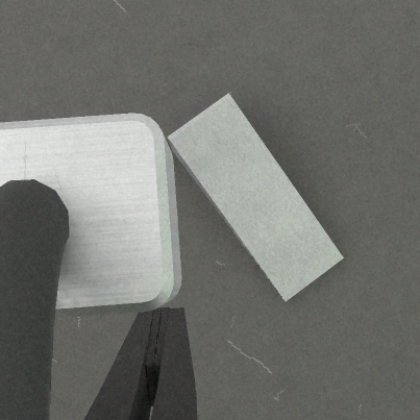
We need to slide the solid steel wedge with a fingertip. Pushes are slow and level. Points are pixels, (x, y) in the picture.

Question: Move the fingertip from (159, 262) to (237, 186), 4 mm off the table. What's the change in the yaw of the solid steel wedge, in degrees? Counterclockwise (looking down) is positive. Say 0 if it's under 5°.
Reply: 0
